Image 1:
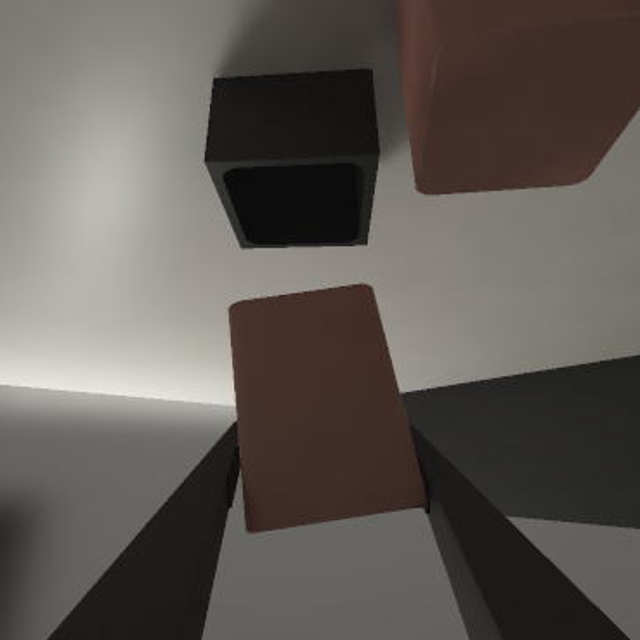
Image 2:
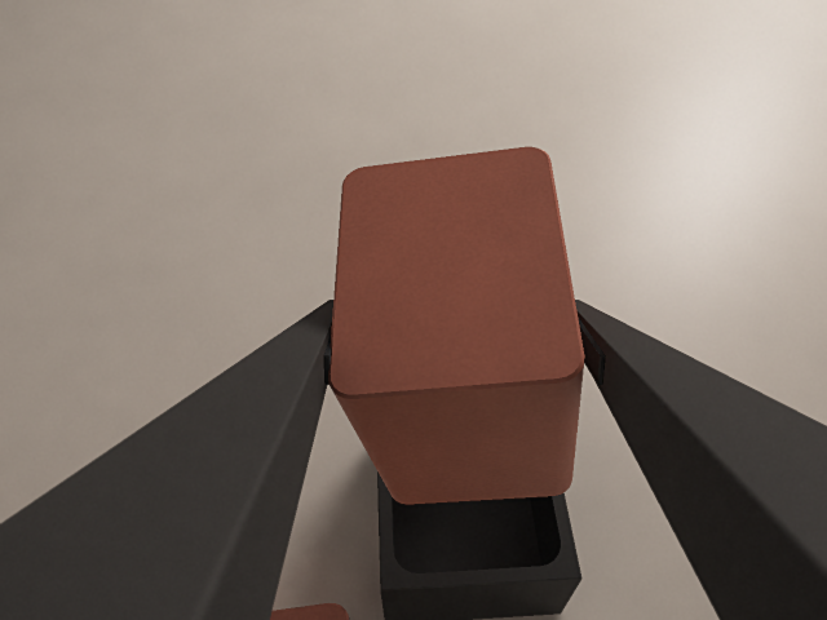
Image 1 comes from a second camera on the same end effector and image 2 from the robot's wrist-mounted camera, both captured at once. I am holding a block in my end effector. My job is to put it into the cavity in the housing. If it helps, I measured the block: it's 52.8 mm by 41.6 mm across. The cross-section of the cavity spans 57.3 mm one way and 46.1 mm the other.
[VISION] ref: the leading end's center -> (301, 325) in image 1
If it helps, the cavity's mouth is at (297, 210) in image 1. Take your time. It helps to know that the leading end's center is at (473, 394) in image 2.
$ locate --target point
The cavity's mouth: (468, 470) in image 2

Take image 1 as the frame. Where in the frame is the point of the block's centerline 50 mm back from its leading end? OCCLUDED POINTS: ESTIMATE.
(330, 501)
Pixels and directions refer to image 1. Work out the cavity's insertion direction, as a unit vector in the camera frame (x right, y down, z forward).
[0.02, -0.89, 0.45]
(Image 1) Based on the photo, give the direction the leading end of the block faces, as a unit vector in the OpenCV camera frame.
[-0.13, -0.84, 0.52]
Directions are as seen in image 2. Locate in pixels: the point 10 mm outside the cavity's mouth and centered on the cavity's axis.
(470, 455)
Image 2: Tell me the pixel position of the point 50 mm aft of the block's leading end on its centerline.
(450, 272)
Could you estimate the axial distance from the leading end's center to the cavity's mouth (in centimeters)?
4.27 cm
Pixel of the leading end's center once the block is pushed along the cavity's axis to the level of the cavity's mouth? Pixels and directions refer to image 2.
(464, 471)
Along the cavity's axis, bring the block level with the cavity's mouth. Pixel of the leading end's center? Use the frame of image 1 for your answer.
(301, 210)
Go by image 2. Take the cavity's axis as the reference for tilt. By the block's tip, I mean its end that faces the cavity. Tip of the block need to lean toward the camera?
Yes
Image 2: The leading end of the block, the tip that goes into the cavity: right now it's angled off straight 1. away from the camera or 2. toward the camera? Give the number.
1
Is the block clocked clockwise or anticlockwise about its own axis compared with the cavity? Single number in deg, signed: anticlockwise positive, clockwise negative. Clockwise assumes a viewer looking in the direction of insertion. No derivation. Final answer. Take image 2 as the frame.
-3
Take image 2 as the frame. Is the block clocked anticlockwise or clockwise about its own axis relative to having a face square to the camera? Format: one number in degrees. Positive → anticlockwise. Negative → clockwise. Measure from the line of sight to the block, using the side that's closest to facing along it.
-6
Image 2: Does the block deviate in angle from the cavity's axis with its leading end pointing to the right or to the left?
right
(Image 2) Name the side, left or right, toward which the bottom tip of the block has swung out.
right
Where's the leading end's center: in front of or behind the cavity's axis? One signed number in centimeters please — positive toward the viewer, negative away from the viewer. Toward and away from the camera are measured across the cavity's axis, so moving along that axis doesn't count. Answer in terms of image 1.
0.01
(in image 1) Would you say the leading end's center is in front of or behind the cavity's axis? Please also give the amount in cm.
in front, 0.01 cm
